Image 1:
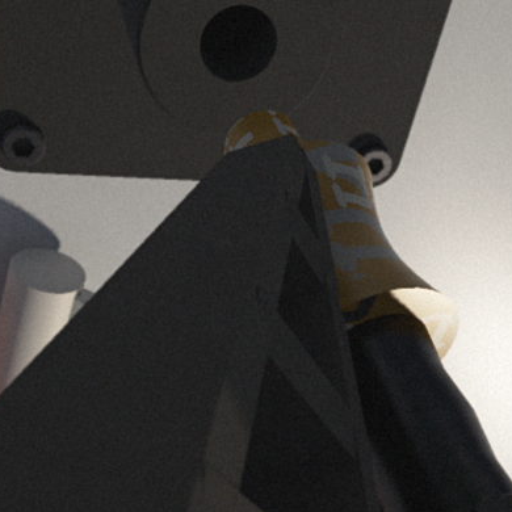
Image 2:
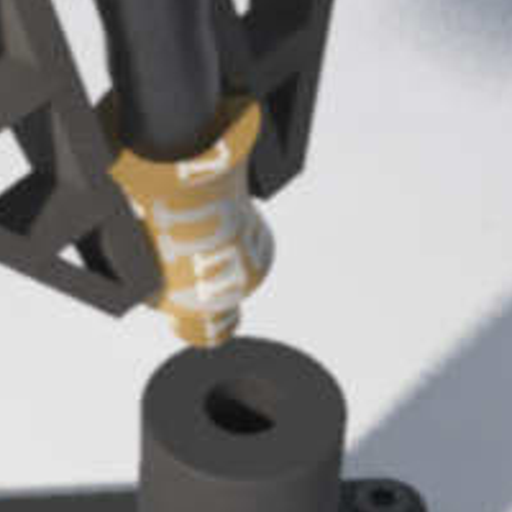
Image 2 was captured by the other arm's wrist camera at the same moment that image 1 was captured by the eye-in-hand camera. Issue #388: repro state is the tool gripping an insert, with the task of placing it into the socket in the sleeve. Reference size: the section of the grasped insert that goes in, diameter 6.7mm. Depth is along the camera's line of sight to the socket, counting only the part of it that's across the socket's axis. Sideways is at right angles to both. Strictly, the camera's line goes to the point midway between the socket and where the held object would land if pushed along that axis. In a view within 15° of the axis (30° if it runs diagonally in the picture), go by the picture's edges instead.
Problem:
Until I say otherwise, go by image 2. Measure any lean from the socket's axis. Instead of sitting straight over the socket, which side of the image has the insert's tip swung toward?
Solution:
Right

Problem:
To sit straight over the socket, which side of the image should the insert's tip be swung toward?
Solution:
Left

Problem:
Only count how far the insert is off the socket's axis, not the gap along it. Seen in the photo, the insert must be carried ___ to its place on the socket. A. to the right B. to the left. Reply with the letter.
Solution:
A

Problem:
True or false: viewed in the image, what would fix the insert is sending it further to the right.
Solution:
True

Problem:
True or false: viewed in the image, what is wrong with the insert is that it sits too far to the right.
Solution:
False

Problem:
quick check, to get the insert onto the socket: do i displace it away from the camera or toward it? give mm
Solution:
away from the camera, 0.6 mm

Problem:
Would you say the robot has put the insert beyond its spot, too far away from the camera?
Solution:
No

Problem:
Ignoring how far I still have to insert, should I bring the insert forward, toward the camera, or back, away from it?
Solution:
I should bring it back.

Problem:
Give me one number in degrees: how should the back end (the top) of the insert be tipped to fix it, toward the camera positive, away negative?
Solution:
-8.9°
